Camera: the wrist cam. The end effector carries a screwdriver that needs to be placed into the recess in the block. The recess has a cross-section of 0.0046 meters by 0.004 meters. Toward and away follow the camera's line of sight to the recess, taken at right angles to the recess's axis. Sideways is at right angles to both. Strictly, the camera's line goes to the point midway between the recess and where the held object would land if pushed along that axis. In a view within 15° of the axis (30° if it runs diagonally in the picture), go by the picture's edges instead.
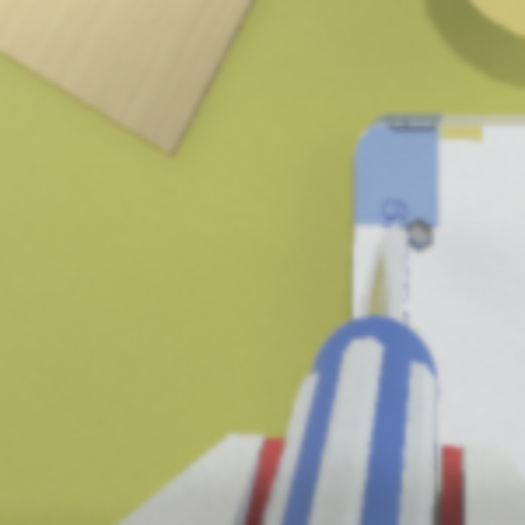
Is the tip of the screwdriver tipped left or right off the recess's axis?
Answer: left
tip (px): x=395, y=239
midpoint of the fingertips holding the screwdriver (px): x=362, y=476
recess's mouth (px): x=418, y=236

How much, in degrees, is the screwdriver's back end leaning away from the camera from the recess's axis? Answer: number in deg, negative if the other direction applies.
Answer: 1
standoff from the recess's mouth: 7.1 mm
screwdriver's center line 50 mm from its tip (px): x=368, y=428
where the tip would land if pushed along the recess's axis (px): x=401, y=224
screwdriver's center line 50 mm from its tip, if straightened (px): x=327, y=400

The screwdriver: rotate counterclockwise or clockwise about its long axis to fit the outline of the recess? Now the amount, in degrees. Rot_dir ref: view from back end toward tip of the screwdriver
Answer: Hard to tell from this view: probably between 2° clockwise and 28° counterclockwise. I'd look again from closer, or from another side.
